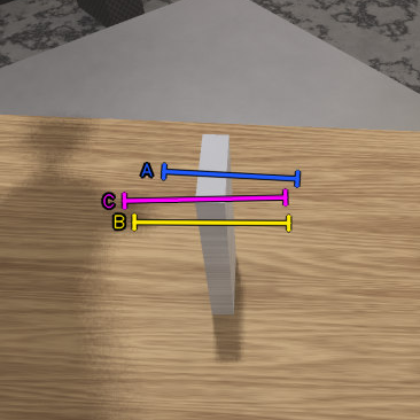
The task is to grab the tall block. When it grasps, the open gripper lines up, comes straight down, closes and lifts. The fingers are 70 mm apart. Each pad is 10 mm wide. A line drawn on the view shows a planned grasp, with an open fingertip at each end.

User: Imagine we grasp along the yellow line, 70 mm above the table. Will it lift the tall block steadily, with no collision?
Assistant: Yes
